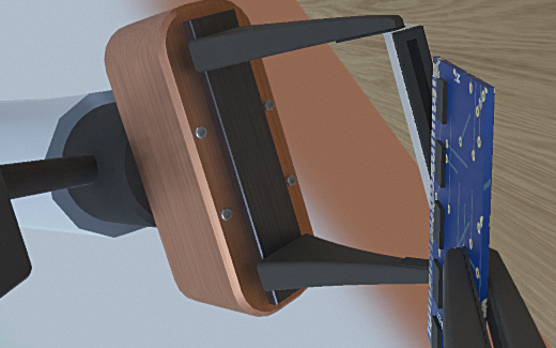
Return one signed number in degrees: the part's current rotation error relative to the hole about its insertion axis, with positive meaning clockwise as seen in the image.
15
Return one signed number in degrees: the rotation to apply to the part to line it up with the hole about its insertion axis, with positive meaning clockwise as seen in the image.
-15
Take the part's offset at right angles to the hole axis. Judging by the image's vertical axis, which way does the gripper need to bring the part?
Up
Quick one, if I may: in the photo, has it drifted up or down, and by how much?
Down, 2.9 mm
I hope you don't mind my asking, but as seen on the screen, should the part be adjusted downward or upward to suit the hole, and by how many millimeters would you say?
Upward, 2.9 mm
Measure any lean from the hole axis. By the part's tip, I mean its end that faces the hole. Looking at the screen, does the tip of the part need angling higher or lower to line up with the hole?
Lower
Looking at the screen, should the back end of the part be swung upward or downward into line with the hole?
upward
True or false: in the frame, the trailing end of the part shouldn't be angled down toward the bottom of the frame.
True
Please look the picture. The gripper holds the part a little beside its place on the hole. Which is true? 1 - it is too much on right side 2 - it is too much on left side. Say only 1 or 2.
2
